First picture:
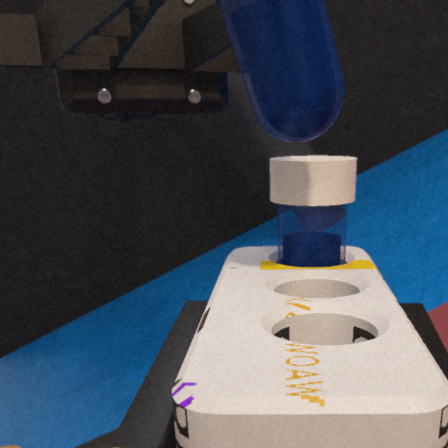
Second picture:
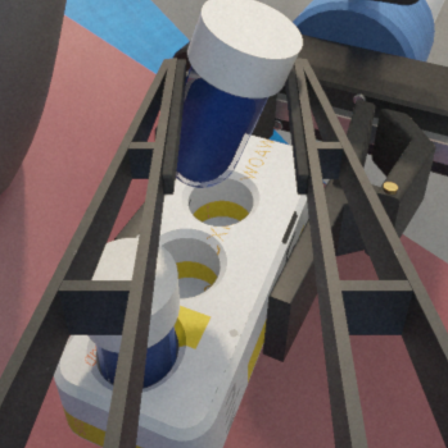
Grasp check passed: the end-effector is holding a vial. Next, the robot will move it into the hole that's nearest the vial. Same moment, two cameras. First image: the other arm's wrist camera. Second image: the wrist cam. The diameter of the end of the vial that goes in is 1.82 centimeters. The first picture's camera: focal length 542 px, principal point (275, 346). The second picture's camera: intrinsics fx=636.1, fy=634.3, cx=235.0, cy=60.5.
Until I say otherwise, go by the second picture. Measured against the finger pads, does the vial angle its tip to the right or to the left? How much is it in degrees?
18 degrees left
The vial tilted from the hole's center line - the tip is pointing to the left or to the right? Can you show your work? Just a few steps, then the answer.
Tip at (191, 174)
30 mm back along its center line: (230, 80)
If it were straight, that would be at (185, 74)
The difference has a component of 43.7 px to the right
At about 4.62 px/mm, that's 43.7 / 4.62 = 9.5 mm
Its tail end leans asin(9.5 / 30) = 18° that way, so its tip points to the left
Final answer: left
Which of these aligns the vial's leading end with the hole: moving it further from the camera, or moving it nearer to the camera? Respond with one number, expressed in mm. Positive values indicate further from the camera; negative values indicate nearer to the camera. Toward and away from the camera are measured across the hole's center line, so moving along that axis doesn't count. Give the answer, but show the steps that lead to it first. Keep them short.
The second picture: tip at (191, 174), hole at (183, 262)
The first picture: tip at (309, 138), hole at (316, 282)
Let g be the gap along the axis, d the offset away from the second picture's camera, and s the offset to the right in the second picture
s ≈ 3.4 mm
In the second picture it looks 20.1 mm out along the axis: 0.62 g + 0.79 d - 0.01 s = 20.1
In the first picture it looks 28.5 mm out along the axis: 0.96 g - 0.23 d - 0.14 s = 28.5
Solving: g = 30.5 mm, d = 1.5 mm
Final answer: -1.5
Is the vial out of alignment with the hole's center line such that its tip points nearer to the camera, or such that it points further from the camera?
further
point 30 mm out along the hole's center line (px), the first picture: (319, 141)
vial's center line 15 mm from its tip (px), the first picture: (287, 58)
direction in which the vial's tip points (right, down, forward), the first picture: [0.31, 0.83, 0.47]
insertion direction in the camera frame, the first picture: [0.01, 0.92, 0.39]
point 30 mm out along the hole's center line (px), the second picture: (177, 182)
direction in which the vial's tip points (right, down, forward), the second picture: [-0.32, 0.78, 0.54]
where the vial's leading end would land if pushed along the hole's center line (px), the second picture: (195, 256)
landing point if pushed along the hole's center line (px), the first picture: (307, 286)
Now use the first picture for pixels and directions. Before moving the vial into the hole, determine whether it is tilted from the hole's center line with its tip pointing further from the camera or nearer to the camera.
further
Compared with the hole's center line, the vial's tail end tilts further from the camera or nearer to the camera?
nearer
